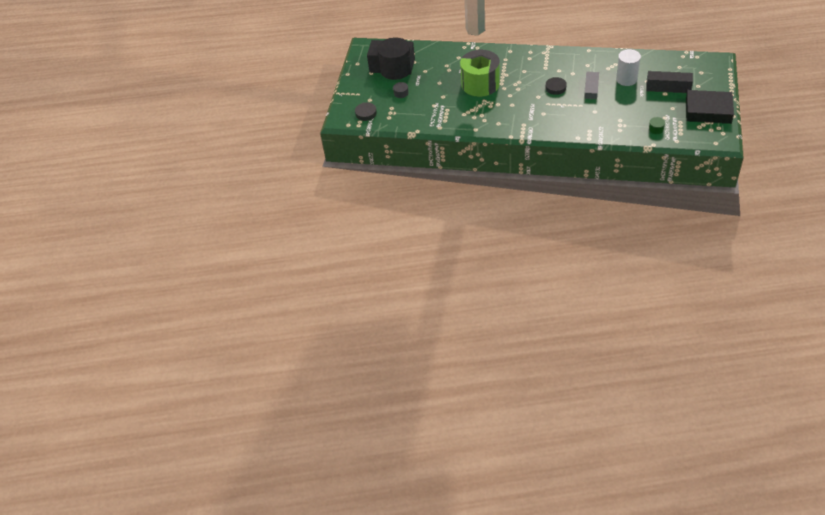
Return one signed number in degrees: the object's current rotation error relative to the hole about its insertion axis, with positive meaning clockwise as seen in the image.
-23
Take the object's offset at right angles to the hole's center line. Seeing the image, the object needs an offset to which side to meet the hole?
The right
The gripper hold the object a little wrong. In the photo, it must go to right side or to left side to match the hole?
Right side
